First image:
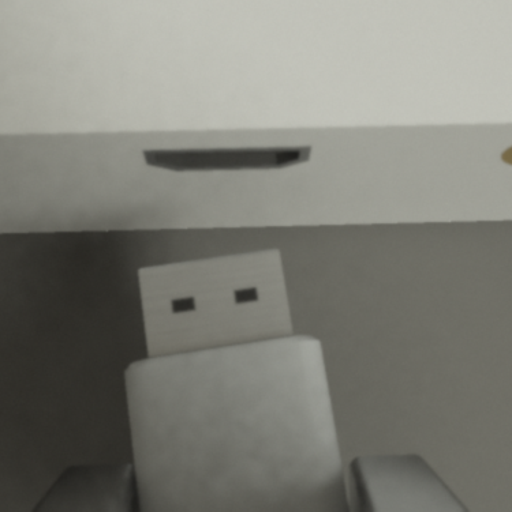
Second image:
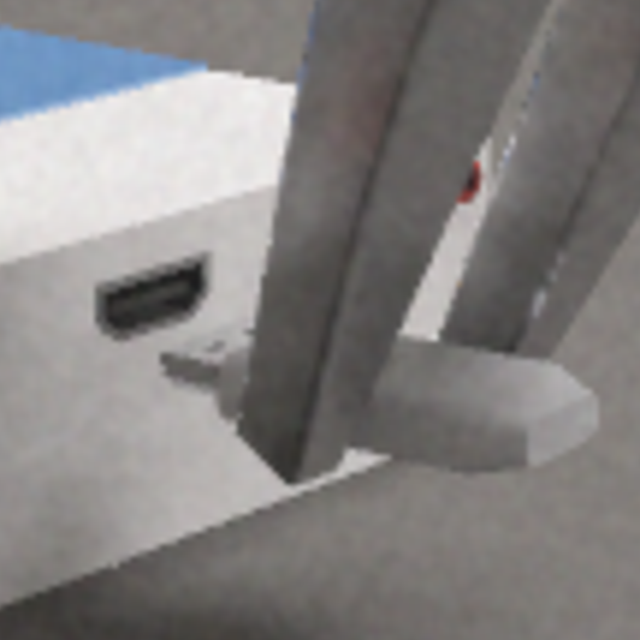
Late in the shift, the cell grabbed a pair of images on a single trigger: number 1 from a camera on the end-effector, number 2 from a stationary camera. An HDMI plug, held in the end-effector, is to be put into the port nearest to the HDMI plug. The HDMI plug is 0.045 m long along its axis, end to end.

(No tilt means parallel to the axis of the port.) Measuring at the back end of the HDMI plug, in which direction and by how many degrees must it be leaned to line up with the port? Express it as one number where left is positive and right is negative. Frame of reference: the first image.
+7°

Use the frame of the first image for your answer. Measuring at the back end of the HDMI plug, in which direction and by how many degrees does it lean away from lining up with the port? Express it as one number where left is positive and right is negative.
-7°

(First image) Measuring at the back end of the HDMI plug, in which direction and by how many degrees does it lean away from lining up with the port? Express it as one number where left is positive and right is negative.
-7°

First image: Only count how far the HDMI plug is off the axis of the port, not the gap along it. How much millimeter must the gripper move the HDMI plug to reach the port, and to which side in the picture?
2 mm to the right

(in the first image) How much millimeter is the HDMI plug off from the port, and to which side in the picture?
2 mm to the left

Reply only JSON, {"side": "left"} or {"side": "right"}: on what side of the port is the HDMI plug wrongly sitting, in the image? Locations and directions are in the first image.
{"side": "left"}

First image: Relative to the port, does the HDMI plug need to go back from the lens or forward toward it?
Forward toward the lens, 4 mm.

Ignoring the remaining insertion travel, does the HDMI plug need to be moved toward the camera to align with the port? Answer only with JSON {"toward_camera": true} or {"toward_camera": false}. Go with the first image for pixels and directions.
{"toward_camera": true}

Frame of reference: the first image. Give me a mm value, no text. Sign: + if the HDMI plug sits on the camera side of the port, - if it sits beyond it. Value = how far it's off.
-4
